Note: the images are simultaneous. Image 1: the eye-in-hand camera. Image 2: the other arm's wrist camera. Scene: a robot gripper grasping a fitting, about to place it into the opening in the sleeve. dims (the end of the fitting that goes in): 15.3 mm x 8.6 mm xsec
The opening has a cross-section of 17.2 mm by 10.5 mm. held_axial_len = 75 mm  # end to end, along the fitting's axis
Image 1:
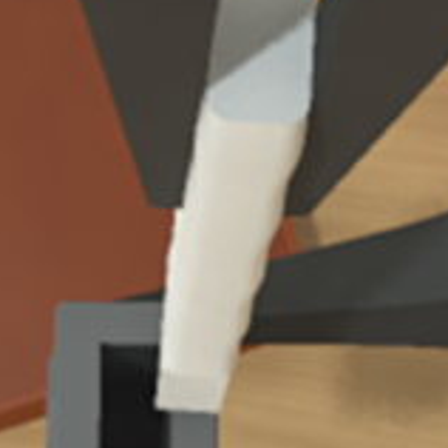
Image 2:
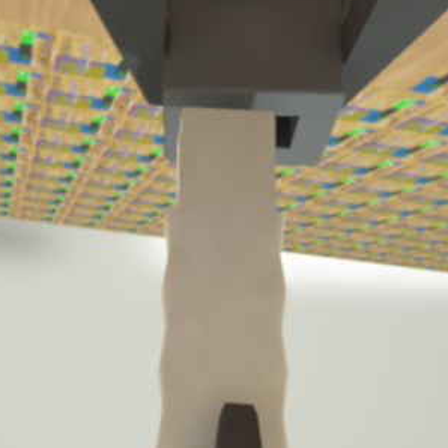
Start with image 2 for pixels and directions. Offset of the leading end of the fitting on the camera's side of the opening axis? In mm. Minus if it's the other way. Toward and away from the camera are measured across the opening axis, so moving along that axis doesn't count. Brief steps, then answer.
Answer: Image 2: tip at (224, 123), opening at (247, 131)
Image 1: tip at (190, 360), opening at (135, 399)
Let g be the gap along the axis, d the offset away from image 2's camera, and s the offset to the right in image 2
s ≈ -3.9 mm
In image 2 it looks -1.4 mm out along the axis: 0.84 g + 0.55 d + 0.01 s = -1.4
In image 1 it looks 7.2 mm across the axis (right is positive): -0.99 d + 0.17 s = 7.2
Solving: g = 3.6 mm, d = -7.9 mm
So: 7.9
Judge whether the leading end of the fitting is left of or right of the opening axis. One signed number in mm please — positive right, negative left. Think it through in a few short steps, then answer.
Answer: Tip at (224, 123), opening at (247, 131)
Gap along the axis ≈ 3.6 mm
Pushed straight in, it lands at (225, 105)
Its miss has a component of 22.3 px left
Scale that way ≈ 5.71 px/mm
Offset = 22.3 / 5.71 = 3.9 mm
So: -3.9
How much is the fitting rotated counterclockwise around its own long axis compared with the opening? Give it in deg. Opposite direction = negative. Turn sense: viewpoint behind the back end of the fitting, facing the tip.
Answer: -4
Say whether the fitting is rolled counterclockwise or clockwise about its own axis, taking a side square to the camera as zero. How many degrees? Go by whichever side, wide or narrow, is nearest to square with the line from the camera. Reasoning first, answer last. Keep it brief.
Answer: Across its tip, its midline runs from (182, 121) to (267, 125)
Square to the camera, that would run from (182, 124) to (268, 122)
So it's rolled about 7° clockwise
So: 7° clockwise
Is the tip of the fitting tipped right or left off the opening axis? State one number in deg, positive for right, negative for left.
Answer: -1
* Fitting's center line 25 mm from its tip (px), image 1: (207, 284)
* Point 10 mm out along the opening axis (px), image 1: (138, 372)
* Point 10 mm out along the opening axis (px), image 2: (246, 180)
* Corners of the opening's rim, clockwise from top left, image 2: (200, 113), (299, 116), (290, 148), (198, 145)
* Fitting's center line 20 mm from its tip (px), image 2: (223, 230)
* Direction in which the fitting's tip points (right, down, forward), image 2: [0.05, -0.94, 0.33]
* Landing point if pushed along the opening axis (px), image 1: (188, 370)
